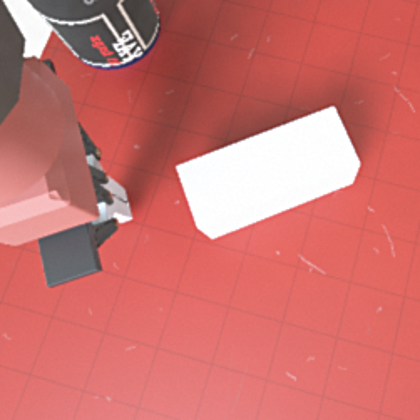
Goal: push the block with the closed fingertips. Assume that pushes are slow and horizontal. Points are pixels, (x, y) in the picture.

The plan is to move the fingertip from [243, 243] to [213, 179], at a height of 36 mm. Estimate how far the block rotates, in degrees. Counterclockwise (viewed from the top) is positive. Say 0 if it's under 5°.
-33
